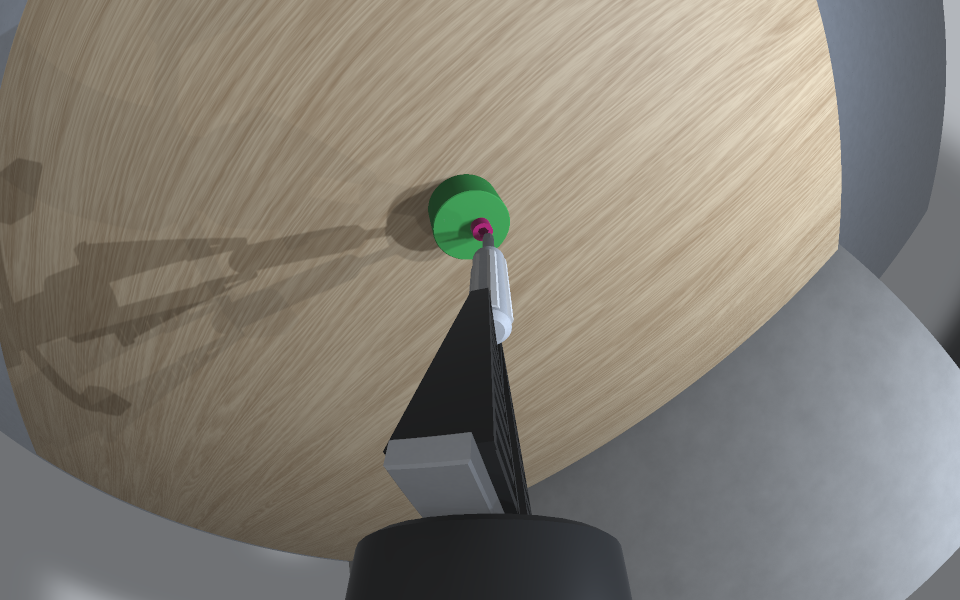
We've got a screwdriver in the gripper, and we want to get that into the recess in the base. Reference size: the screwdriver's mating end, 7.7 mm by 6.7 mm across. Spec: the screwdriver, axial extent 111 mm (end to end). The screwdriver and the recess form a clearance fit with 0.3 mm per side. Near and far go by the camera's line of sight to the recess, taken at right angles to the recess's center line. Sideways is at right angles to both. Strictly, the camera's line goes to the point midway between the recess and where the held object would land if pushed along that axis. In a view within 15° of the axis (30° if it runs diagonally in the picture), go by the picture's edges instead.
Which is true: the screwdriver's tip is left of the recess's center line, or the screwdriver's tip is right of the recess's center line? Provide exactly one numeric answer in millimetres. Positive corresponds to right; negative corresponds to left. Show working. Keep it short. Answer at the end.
Tip at (488, 237), recess at (482, 232)
Gap along the axis ≈ 4.1 mm
Pushed straight in, it lands at (486, 234)
Its miss has a component of 2.4 px right
Scale that way ≈ 1.45 px/mm
Offset = 2.4 / 1.45 = 1.7 mm
Answer: +1.7
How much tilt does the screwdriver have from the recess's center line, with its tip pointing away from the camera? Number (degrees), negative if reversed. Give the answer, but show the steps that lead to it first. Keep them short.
Tip at (488, 237)
50 mm back along its center line: (488, 269)
If it were straight, that would be at (508, 280)
The difference has a component of 16.4 px toward the camera
At about 1.37 px/mm, that's 16.4 / 1.37 = 12.0 mm
Its tail end leans asin(12.0 / 50) = 14° that way, so its tip points away from the camera
Answer: +14
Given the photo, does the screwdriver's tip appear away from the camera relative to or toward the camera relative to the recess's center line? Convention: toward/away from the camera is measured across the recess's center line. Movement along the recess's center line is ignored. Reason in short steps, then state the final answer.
Tip at (488, 237), recess at (482, 232)
Gap along the axis ≈ 4.1 mm
Pushed straight in, it lands at (486, 234)
Its miss has a component of 3.7 px away from the camera
Scale that way ≈ 1.22 px/mm
Offset = 3.7 / 1.22 = 3.0 mm
Answer: away
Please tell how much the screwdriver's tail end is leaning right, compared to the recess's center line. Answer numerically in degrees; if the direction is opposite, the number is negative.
-8
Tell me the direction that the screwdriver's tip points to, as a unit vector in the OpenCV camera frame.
[0.01, -0.51, 0.86]
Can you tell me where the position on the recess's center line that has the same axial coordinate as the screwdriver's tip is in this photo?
(484, 235)
